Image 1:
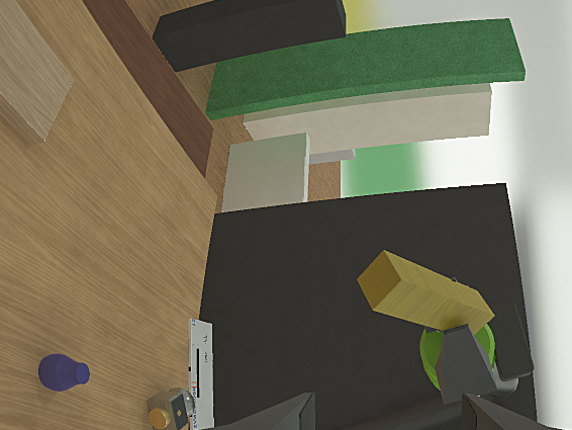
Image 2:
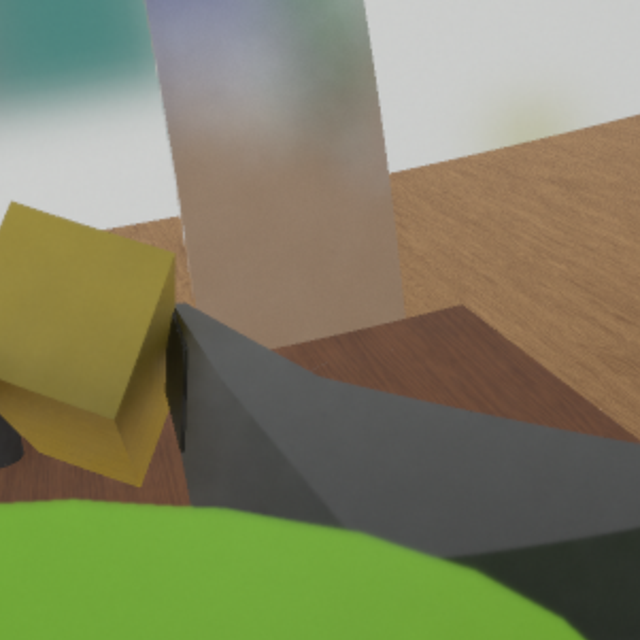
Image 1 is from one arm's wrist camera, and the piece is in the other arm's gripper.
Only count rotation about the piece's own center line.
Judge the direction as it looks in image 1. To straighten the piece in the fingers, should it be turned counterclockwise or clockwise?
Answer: clockwise
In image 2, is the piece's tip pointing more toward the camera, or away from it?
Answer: away
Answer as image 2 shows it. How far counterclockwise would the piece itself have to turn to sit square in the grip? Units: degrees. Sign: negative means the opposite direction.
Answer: 20
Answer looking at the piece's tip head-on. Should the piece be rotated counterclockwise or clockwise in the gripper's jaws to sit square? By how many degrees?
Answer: clockwise, 20°
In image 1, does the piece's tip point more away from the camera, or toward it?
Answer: toward
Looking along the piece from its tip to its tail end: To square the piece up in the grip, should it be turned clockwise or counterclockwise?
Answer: clockwise
